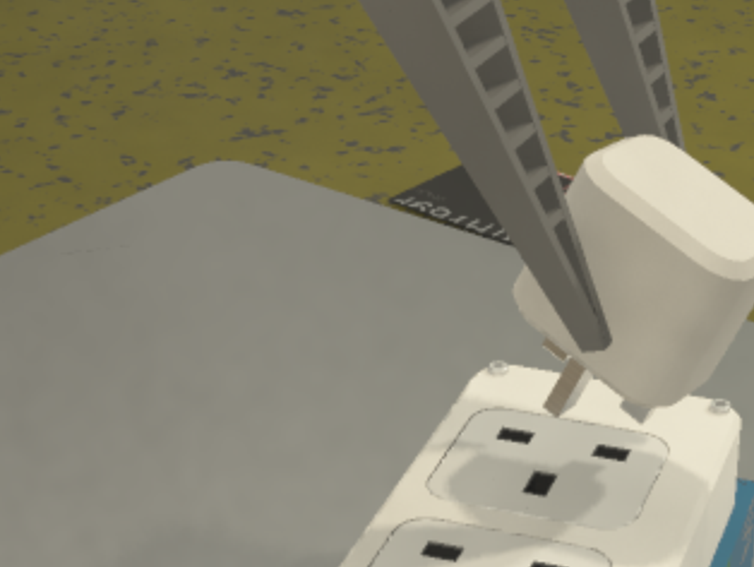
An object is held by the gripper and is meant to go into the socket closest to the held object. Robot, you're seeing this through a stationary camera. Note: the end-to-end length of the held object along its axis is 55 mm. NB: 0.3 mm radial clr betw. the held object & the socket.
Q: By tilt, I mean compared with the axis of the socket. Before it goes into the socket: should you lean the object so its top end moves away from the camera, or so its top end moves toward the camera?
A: away
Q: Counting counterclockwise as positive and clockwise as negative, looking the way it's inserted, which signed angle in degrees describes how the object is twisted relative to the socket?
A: -14°
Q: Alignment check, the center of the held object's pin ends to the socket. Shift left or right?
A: Left
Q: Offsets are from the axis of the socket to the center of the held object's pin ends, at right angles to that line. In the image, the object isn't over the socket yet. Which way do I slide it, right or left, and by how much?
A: Left, 4 mm
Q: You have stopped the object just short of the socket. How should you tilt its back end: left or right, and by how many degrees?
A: Left, 24°
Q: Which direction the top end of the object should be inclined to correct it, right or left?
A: It should be inclined to the left.
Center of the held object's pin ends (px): [574, 396]
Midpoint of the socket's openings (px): [550, 465]
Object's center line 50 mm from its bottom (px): [682, 213]
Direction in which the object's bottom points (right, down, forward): [-0.47, 0.83, 0.30]
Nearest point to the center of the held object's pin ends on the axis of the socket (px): [553, 398]
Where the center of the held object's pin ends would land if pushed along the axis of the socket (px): [570, 463]
